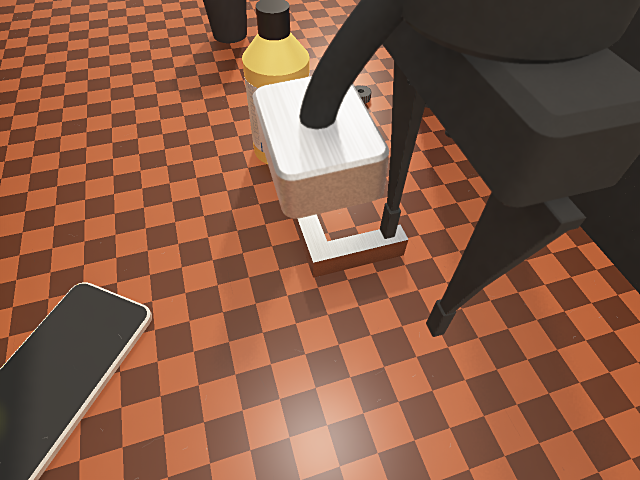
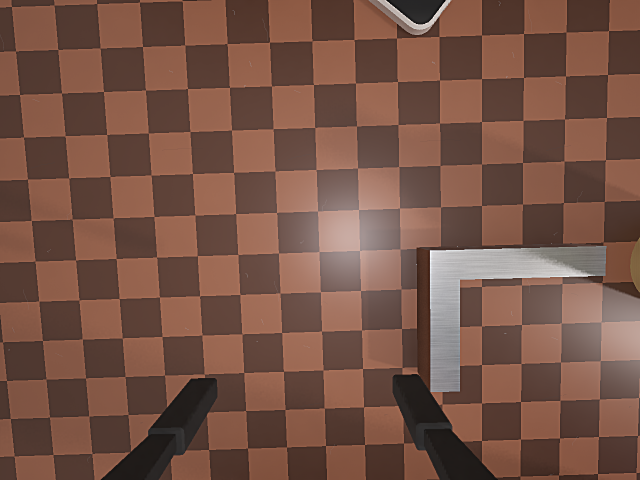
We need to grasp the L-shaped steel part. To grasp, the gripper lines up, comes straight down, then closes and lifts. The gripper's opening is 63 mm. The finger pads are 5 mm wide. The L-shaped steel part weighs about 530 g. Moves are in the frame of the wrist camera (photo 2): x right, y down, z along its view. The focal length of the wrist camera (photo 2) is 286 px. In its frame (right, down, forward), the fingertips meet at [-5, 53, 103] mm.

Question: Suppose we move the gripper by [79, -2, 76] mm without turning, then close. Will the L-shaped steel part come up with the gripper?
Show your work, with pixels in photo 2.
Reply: Open fingertips: [387, 322] and [488, 320]
Their height above the table: 13 mm
Way in: clear.
The fingers overlap it by 10 mm from their tips.
Width at the pads: 17 mm
Once gripped, the pads press on it head-on.
Weight: about 530 g
Center of mass: [477, 288], 32 mm horizontally from the middle of where it's gripped
The pads can hold that.
Answer: Yes.

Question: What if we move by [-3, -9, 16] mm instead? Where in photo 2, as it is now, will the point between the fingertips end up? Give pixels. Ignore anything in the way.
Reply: [300, 345]

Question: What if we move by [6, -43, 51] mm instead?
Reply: [321, 257]

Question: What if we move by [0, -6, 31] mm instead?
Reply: [308, 340]

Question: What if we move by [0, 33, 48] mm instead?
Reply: [309, 402]
